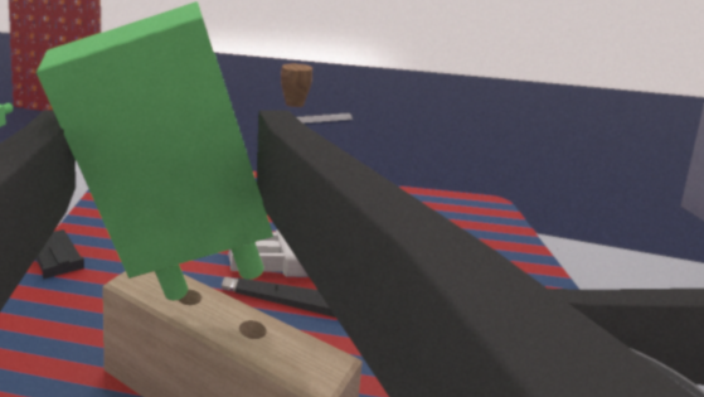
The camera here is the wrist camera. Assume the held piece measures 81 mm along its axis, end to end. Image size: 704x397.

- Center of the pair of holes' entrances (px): [219, 312]
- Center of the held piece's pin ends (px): [214, 281]
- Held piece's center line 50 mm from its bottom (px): [160, 140]
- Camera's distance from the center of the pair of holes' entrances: 19.0 cm
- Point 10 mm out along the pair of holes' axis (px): [220, 283]
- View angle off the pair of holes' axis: 53°
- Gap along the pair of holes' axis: 12 mm
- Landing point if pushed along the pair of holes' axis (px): [213, 318]

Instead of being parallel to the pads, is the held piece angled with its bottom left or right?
Right

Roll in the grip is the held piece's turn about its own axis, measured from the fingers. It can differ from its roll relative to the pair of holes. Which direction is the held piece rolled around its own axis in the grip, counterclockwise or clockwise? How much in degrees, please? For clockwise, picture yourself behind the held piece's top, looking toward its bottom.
Counterclockwise, 2°

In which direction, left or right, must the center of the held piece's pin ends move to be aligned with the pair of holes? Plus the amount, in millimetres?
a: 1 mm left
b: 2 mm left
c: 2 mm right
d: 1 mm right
c

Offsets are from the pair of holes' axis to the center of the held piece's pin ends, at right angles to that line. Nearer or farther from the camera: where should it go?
farther

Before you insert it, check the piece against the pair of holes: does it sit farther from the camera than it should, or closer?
Closer

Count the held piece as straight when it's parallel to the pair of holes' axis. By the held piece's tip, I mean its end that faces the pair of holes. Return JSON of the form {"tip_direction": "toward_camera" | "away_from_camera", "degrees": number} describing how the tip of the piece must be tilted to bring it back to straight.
{"tip_direction": "toward_camera", "degrees": 10}

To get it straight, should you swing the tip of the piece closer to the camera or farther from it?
closer

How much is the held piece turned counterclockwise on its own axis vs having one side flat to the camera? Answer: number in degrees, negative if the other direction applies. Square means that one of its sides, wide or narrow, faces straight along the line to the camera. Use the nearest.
-9

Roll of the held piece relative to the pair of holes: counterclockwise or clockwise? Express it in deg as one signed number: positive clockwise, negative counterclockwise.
-40

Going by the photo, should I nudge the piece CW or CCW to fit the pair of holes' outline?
Nudge it 40° CW.
